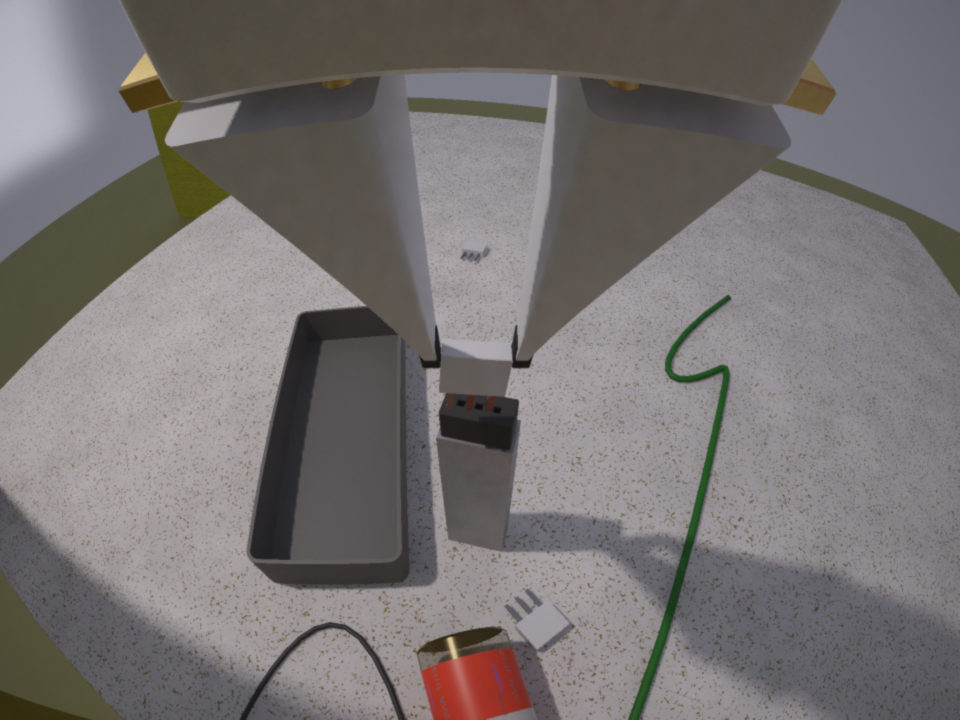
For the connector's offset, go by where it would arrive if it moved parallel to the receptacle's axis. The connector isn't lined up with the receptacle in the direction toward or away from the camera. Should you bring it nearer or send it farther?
Farther
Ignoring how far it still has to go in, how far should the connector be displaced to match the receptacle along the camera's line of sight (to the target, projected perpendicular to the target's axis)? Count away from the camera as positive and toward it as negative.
+9.5 mm
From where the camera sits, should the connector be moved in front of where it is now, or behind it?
behind
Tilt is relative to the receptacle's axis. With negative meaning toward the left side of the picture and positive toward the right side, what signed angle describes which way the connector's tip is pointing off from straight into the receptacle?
-6°
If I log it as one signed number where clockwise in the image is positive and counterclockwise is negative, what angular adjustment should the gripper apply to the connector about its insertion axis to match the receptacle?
15°
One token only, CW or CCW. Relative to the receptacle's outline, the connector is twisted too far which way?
CCW
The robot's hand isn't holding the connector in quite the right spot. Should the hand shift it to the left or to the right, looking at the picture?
It should shift it to the right.
